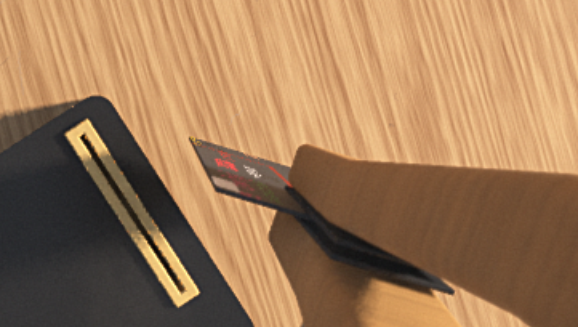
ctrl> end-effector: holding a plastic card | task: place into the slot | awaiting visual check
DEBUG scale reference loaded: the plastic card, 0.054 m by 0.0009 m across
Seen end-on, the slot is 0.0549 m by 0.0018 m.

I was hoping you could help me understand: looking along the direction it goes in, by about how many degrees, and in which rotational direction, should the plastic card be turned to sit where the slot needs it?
40.4° clockwise
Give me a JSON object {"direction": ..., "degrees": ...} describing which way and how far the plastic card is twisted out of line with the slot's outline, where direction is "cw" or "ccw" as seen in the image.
{"direction": "ccw", "degrees": 40.4}
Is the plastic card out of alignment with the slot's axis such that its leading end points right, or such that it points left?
Right
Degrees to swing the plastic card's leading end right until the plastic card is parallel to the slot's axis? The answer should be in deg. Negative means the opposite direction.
-6.1
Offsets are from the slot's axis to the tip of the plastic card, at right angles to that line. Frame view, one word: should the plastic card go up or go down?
down
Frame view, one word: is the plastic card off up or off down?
up
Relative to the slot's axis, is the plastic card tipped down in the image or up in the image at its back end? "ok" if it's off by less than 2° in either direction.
Down
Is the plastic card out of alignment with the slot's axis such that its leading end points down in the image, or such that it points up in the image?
Up
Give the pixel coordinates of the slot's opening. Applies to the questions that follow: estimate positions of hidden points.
[132, 214]
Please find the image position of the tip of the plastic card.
[280, 165]
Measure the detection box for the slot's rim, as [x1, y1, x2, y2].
[79, 135, 184, 292]
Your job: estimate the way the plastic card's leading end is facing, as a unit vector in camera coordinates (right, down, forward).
[0.00, -0.07, 1.00]
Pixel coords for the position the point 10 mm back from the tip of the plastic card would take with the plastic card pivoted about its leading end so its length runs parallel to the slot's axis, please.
[290, 167]
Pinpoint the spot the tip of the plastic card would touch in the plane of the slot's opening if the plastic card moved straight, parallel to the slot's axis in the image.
[269, 162]
